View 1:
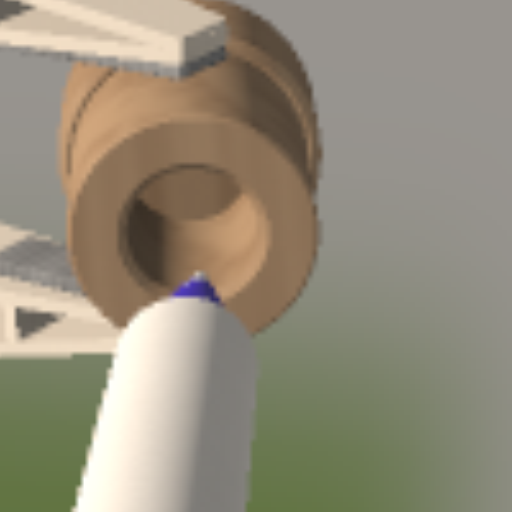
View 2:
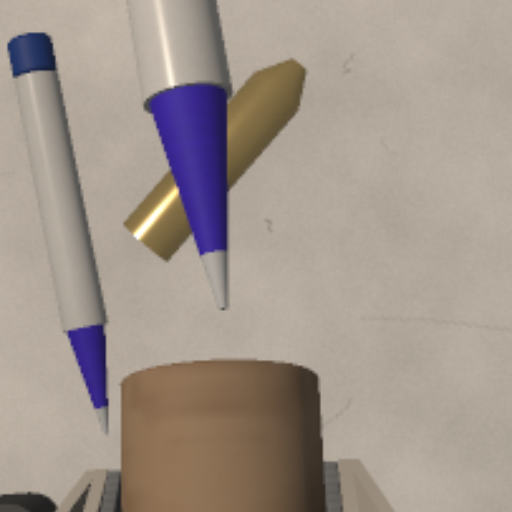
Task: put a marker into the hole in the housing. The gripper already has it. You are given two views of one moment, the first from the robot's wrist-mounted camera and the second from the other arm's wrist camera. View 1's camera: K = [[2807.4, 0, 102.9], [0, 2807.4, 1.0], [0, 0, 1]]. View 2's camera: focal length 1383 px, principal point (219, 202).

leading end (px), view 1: (201, 277)
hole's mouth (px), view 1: (192, 235)
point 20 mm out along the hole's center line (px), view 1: (196, 316)
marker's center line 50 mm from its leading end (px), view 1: (172, 448)
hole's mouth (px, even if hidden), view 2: (219, 379)
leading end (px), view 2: (223, 308)
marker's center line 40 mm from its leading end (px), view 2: (174, 19)
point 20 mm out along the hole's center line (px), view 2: (214, 225)
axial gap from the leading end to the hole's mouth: 9.1 mm
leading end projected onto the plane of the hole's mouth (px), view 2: (225, 380)
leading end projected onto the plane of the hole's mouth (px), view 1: (199, 242)

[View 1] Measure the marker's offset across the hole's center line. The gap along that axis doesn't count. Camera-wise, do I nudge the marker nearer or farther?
nearer

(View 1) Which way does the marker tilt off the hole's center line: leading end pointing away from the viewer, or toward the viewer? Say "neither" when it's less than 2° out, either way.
away

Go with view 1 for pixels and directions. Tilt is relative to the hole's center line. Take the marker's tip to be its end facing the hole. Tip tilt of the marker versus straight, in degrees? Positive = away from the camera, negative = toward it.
+7.3°

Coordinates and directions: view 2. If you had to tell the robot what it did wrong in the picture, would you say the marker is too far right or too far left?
I'd say it's too far right.

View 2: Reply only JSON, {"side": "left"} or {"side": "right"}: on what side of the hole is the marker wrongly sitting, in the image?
{"side": "right"}
